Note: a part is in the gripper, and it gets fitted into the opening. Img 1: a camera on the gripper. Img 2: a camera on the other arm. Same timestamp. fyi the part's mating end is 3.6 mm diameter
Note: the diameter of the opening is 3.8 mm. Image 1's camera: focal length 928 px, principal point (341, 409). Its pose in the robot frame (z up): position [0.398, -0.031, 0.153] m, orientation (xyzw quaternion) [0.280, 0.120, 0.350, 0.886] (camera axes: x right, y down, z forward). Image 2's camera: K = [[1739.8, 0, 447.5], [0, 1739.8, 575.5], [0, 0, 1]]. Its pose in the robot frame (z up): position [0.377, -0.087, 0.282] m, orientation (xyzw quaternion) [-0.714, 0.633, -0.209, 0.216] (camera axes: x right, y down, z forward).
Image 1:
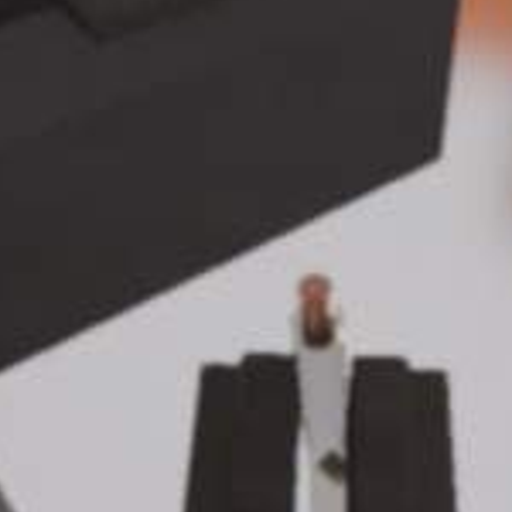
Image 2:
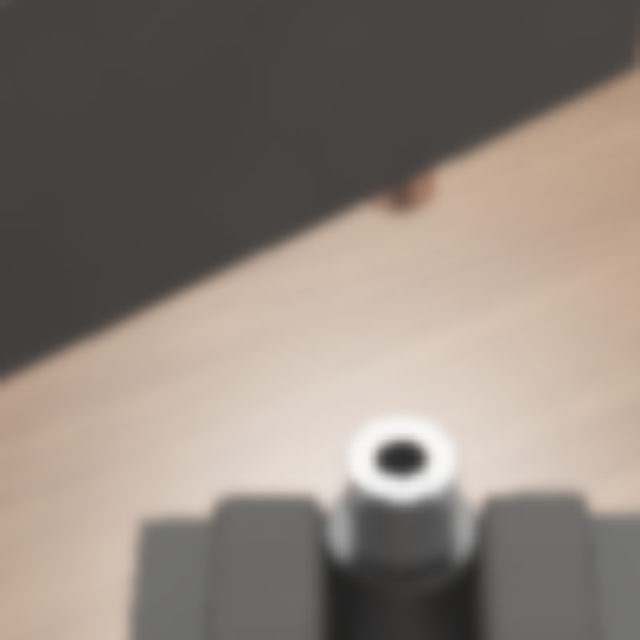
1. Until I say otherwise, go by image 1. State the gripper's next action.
It's lined up and straight, so guide it straight in.
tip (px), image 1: (314, 285)
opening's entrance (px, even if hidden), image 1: (302, 126)
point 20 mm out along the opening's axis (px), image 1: (314, 287)
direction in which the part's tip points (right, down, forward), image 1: [-0.03, -0.56, -0.82]
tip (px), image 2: (398, 192)
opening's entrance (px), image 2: (401, 457)
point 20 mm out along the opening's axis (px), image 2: (398, 188)
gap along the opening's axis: 20 mm
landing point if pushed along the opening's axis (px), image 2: (401, 457)
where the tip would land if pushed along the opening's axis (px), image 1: (302, 126)

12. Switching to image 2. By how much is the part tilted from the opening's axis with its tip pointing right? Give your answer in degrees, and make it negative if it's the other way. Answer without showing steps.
0
